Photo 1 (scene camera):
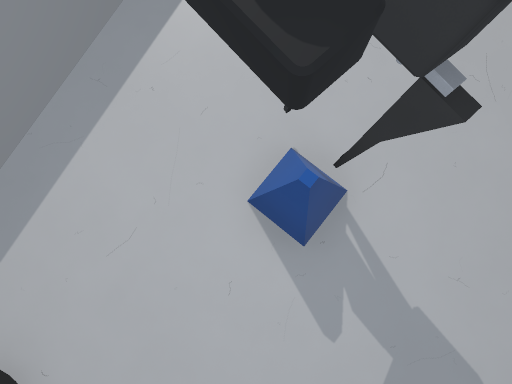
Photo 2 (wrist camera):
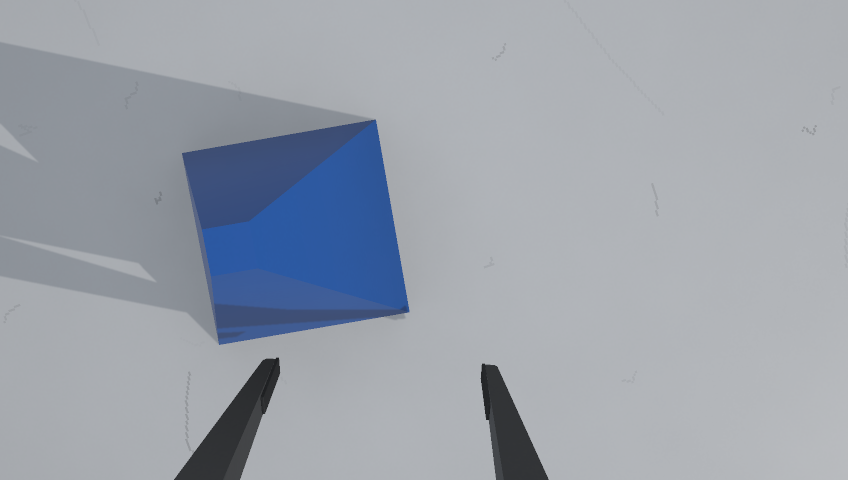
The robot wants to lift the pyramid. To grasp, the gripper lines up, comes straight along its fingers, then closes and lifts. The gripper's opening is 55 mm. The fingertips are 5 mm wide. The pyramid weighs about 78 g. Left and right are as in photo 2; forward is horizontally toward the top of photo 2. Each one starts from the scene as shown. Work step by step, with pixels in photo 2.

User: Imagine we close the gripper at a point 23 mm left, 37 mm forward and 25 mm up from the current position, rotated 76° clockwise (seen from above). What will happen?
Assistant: Open fingertips: (246, 120) and (299, 355)
Their height above the table: 44 mm
Way in: clear.
The fingers overlap it by 22 mm from their tips.
Width at the pads: 25 mm
Once gripped, the pads press on it about 20° from head-on.
Weight: about 78 g
Center of mass: (282, 236)
The pads can hold that.
Answer: It's held firmly, and lifts cleanly.

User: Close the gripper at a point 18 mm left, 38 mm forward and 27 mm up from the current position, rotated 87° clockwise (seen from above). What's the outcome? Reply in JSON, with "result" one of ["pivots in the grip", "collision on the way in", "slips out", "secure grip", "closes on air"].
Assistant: Open fingertips: (287, 109) and (297, 352)
Their height above the table: 45 mm
Way in: clear.
The fingers overlap it by 21 mm from their tips.
Width at the pads: 23 mm
Once gripped, the pads press on it about 20° from head-on.
Weight: about 78 g
Center of mass: (282, 236)
The pads can hold that.
Answer: {"result": "secure grip"}
